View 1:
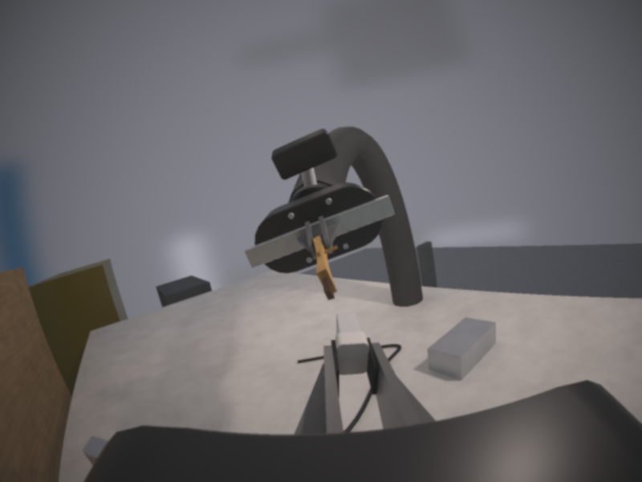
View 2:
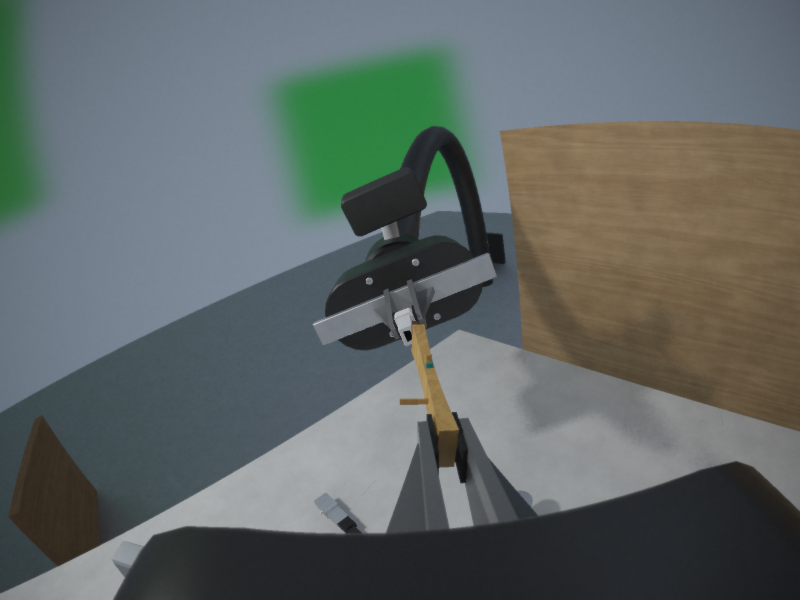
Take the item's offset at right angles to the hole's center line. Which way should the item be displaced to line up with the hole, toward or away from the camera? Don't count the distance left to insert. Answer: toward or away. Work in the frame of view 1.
away

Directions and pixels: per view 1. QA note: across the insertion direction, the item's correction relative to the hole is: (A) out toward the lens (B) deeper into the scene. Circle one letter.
B

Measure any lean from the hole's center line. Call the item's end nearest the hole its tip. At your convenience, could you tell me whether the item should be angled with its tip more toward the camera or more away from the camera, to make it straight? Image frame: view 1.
Away

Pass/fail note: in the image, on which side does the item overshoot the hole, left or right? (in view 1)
Left

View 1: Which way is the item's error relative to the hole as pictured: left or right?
Left

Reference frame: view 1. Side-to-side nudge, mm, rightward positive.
4.4 mm
